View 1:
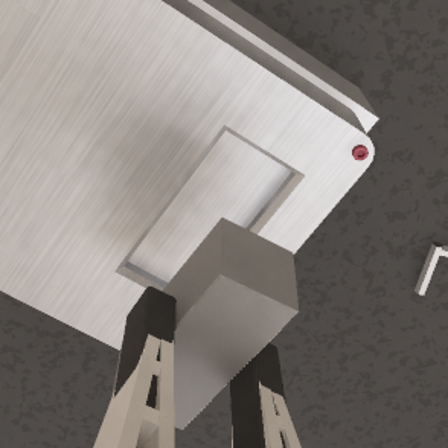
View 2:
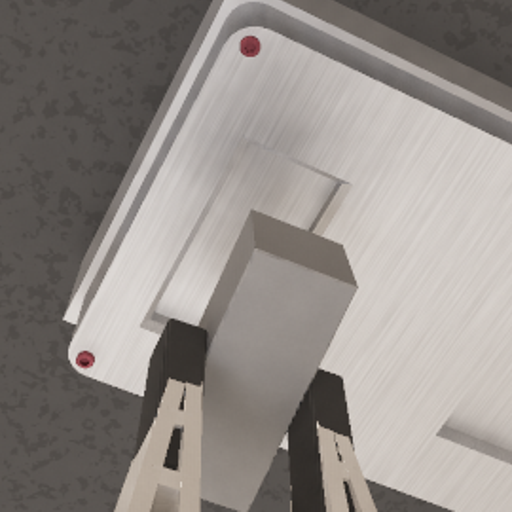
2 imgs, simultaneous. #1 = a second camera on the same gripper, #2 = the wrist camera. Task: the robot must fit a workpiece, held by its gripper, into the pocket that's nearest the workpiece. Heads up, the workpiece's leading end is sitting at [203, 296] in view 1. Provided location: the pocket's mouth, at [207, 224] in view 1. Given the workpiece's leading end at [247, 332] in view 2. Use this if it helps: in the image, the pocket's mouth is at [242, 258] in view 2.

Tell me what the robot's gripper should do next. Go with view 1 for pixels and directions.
Swing the workpiece's rear end 3 deg right and 9 deg closer to the camera, pivoting on its leading end. Roll it 3 deg clockwise, as seen from its rear end. Move the workpiece 2 mm closer to the camera. Then slide it straight in.
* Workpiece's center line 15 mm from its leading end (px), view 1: [200, 342]
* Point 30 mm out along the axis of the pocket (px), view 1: [208, 284]
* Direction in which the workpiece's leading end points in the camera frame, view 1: [0.03, -0.49, 0.87]
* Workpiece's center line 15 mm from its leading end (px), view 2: [249, 371]
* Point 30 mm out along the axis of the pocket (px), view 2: [242, 335]
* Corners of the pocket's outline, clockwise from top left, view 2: [247, 145], [342, 187], [238, 358], [148, 324]
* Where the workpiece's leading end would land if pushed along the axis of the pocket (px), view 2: [246, 249]
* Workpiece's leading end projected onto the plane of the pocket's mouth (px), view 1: [203, 231]
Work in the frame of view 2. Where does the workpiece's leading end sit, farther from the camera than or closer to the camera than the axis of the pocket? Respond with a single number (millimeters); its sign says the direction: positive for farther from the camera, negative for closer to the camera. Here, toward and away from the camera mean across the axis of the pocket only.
-3
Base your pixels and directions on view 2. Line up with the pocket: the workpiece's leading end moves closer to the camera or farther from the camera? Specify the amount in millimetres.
3 mm farther
